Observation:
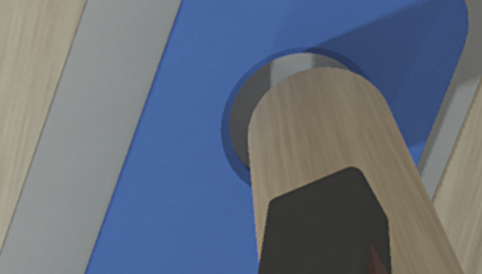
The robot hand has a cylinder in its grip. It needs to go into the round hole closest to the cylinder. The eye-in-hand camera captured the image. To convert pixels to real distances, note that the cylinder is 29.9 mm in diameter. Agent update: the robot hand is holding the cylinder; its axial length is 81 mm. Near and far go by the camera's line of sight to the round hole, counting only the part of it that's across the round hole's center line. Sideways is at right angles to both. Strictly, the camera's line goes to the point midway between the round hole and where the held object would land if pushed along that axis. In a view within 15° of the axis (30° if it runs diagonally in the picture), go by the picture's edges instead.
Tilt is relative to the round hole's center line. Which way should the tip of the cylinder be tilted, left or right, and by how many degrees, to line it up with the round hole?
Left, 7 degrees

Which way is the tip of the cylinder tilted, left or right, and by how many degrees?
Right, 7 degrees

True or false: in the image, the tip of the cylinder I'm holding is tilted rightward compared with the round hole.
True

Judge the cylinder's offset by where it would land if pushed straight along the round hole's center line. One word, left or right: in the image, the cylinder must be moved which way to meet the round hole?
left

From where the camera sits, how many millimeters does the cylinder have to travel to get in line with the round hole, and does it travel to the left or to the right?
2 mm, to the left

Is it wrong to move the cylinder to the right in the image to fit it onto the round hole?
Yes
